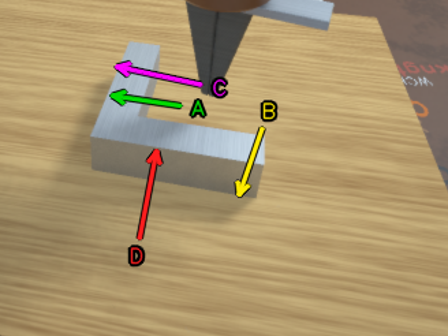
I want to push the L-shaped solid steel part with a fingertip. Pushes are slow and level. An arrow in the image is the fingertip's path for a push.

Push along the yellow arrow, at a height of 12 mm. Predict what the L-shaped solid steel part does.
It slides, and turns clockwise by about 25° (seen from above).

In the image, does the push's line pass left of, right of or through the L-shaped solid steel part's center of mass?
Right of it

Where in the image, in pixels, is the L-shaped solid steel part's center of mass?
[155, 123]

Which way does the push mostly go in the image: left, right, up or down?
down
